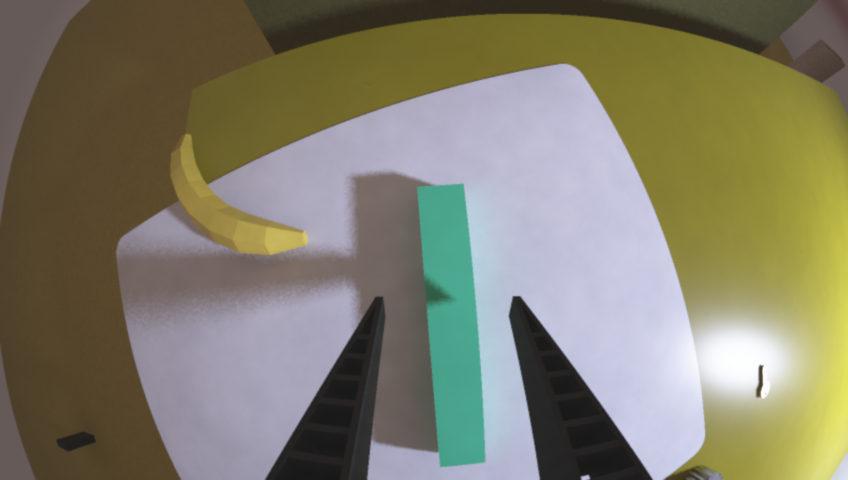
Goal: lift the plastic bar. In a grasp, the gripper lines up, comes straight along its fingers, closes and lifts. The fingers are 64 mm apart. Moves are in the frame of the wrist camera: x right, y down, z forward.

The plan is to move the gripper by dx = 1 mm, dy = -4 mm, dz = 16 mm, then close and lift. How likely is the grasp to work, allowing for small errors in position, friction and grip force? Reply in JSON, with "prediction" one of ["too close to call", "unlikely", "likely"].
{"prediction": "too close to call"}
